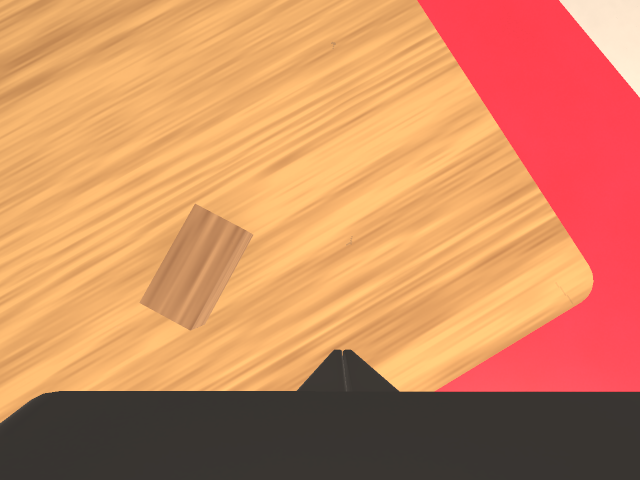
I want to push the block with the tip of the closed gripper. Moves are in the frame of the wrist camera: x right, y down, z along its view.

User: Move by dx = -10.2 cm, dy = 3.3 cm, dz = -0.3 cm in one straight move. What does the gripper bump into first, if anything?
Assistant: Nothing

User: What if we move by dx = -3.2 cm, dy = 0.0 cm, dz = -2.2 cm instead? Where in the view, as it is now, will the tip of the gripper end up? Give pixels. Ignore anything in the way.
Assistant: [247, 379]

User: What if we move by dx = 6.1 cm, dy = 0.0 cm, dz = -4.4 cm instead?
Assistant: [584, 409]
